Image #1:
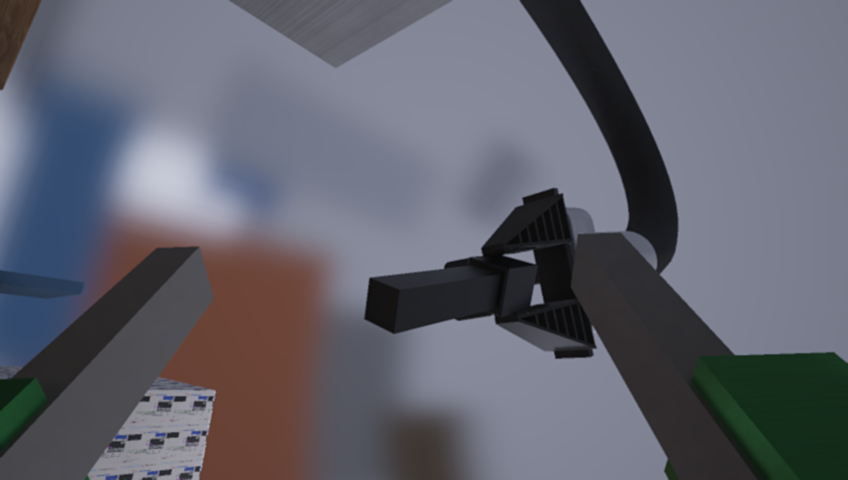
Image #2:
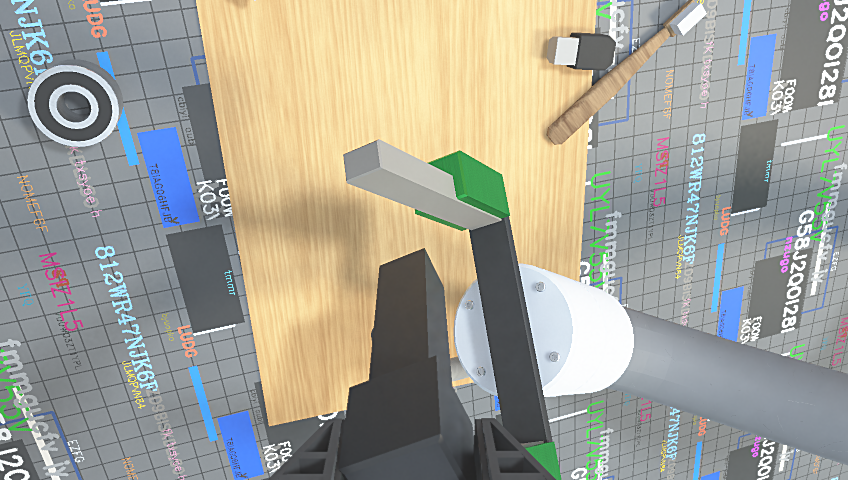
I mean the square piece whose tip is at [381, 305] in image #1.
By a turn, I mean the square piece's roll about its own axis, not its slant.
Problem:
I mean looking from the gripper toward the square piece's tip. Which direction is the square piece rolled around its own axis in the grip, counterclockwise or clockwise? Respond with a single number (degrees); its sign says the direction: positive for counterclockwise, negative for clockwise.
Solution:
24
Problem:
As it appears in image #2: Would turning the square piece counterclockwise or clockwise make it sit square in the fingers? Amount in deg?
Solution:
24° clockwise
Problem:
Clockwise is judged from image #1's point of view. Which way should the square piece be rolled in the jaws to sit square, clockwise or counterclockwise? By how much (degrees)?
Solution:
24° counterclockwise
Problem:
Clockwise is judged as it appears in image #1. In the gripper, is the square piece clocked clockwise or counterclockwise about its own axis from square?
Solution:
Clockwise
